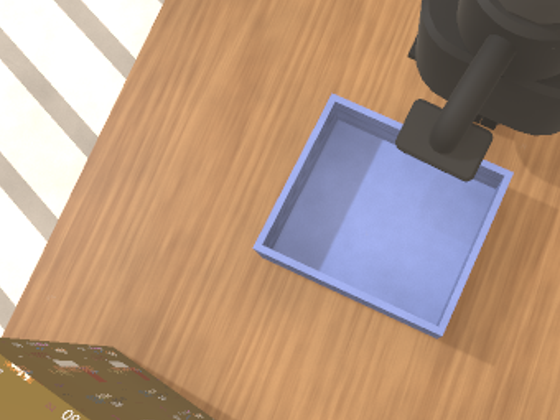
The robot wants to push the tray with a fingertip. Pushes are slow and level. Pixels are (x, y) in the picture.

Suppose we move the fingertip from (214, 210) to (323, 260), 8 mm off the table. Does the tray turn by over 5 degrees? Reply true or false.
true
